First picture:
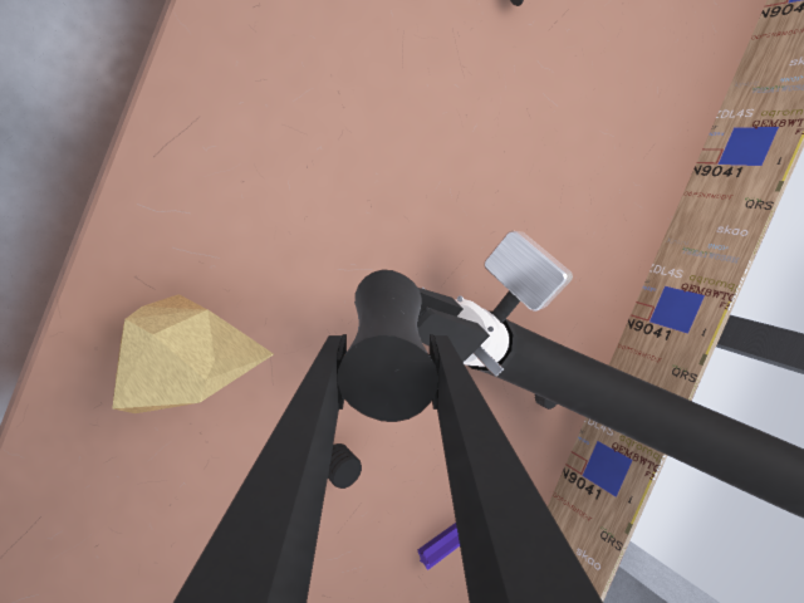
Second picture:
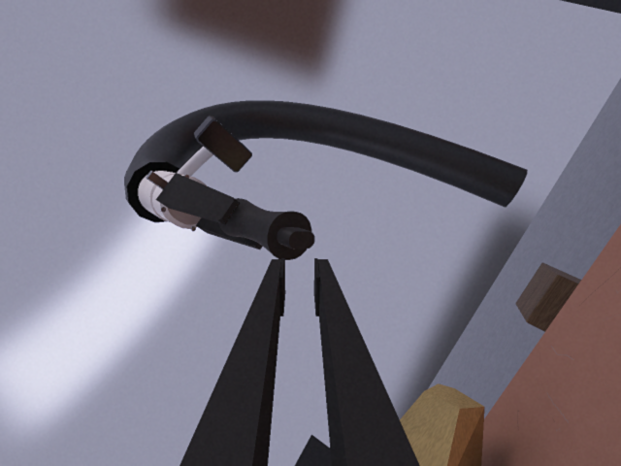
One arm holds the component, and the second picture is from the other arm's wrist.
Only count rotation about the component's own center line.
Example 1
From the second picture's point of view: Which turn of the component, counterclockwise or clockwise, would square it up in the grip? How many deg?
Clockwise, 30.4°
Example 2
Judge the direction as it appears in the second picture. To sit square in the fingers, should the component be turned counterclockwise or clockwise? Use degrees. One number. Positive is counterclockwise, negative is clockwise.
-30.4
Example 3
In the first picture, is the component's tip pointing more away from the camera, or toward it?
Away
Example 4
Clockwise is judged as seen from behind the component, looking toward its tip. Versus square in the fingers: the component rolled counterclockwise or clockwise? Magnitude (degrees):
Clockwise, 30.4°
